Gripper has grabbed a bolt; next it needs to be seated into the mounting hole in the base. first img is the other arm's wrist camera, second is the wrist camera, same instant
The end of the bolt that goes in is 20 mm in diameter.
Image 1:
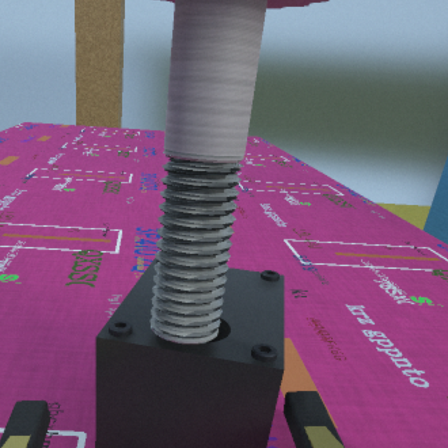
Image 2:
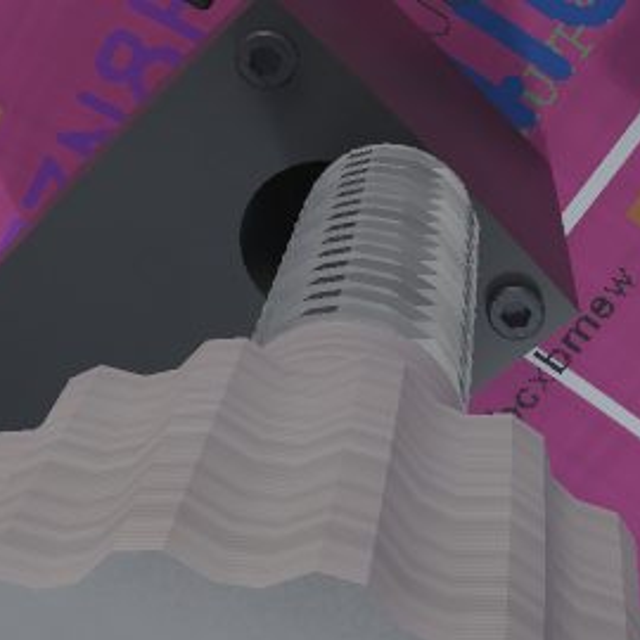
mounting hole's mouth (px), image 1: (196, 325)
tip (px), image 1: (184, 329)
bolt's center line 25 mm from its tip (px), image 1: (193, 243)
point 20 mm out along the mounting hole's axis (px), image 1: (203, 262)
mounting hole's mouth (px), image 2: (327, 244)
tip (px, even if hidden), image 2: (392, 222)
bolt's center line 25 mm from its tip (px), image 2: (372, 313)
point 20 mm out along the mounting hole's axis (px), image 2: (309, 312)
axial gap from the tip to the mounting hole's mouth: 0.0024 m
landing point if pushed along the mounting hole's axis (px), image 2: (393, 215)
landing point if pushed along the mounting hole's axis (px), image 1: (183, 337)

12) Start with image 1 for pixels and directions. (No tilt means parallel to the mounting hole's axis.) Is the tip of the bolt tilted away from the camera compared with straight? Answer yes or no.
no

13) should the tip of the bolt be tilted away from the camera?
yes

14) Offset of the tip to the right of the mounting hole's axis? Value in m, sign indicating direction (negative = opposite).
-0.0033

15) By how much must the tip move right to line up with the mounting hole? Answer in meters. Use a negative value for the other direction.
0.0033

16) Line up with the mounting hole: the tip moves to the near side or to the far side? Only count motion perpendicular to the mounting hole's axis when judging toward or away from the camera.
far side

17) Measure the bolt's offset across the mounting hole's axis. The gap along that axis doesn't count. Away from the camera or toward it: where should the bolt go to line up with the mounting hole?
Away from it
